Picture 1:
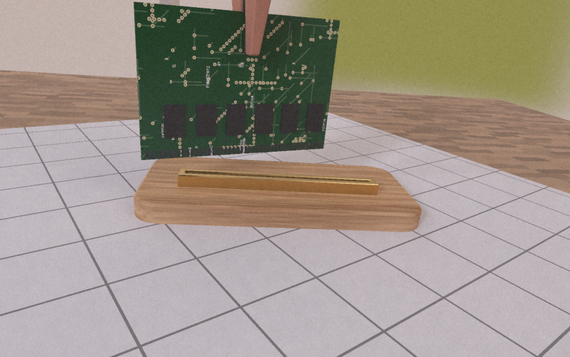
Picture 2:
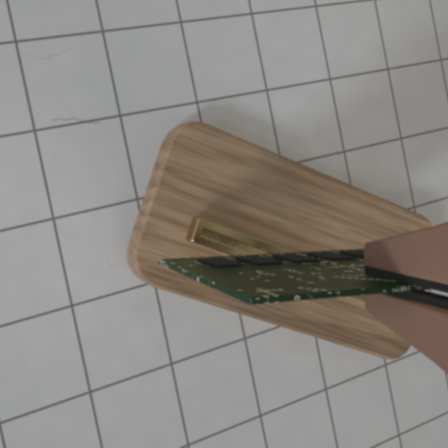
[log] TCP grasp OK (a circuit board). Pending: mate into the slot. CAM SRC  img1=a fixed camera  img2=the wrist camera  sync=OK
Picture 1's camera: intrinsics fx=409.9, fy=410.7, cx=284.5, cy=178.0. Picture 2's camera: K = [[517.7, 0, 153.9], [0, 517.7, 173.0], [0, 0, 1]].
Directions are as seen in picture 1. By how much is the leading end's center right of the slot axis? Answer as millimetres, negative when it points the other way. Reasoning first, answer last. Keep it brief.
Leading end at [240, 153], slot at [280, 176]
Gap along the axis ≈ 10.9 mm
Pushed straight in, it lands at [239, 174]
Its miss has a component of 40.9 px left
Scale that way ≈ 2.0 px/mm
Offset = 40.9 / 2.0 = 20.4 mm
So: -20.4
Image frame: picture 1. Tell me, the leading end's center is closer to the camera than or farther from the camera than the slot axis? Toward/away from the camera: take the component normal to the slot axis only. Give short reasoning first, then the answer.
Picture 1: leading end at [240, 153], slot at [280, 176]
Picture 2: leading end at [277, 255], slot at [304, 268]
Let g be the gap along the axis, d the offset away from picture 1's camera, and s the offset to the right in picture 1
s ≈ -20.4 mm
In picture 1 it looks 9.4 mm out along the axis: 0.93 g + 0.36 d + 0.02 s = 9.4
In picture 2 it looks -2.4 mm across the axis (down is positive): -0.99 d + 0.16 s = -2.4
Solving: g = 10.9 mm, d = -0.9 mm
So: Closer
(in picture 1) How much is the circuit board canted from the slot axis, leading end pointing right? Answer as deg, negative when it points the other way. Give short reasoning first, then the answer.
Leading end at [240, 153]
30 mm back along its center line: [243, 91]
If it were straight, that would be at [243, 91]
The difference has a component of 0.1 px right
At about 2.18 px/mm, that's 0.1 / 2.18 = 0.0 mm
Its back end leans asin(0.0 / 30) = 0° that way
So: 0
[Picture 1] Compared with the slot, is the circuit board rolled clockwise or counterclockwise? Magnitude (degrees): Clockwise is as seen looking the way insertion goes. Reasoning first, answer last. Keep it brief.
Across its leading end, its midline runs from [146, 159] to [318, 148]
Matched to the slot, that would run from [147, 148] to [328, 158]
So it's rolled about 20° counterclockwise
So: Counterclockwise, 20°
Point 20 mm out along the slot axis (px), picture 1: [283, 138]
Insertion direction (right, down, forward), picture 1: [-0.09, 0.93, 0.36]
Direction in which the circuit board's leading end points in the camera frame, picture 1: [-0.09, 0.92, 0.38]
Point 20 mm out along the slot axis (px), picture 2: [337, 275]
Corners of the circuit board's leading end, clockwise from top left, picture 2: [164, 258], [374, 248], [374, 252], [164, 263]
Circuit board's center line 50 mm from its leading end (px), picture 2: [374, 278]
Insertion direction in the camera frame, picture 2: [-0.32, 0.04, 0.95]
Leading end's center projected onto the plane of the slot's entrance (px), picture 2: [262, 252]
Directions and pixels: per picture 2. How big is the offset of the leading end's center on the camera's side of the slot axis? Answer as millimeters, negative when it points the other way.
20.3
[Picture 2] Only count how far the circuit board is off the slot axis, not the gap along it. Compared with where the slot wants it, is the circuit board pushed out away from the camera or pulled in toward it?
Pulled in
